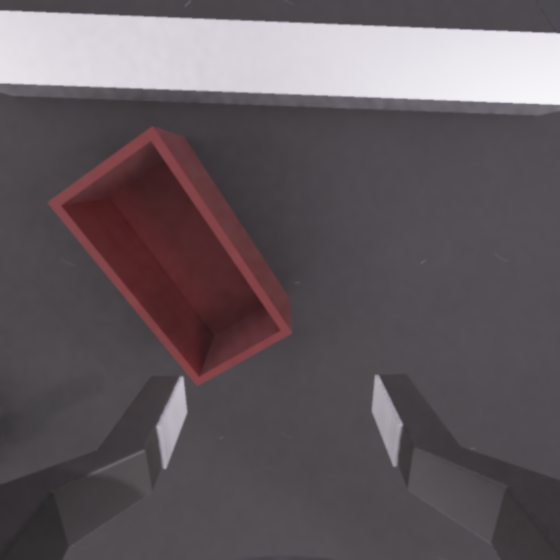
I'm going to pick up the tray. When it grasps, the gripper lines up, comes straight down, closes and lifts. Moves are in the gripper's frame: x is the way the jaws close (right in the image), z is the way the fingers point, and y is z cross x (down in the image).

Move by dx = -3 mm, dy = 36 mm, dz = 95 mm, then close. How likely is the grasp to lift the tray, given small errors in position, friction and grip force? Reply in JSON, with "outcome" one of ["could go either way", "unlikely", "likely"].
{"outcome": "unlikely"}

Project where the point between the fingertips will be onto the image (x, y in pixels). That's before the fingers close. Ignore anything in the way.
(274, 344)

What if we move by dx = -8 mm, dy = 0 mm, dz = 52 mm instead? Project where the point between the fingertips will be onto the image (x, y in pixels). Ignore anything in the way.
(261, 320)
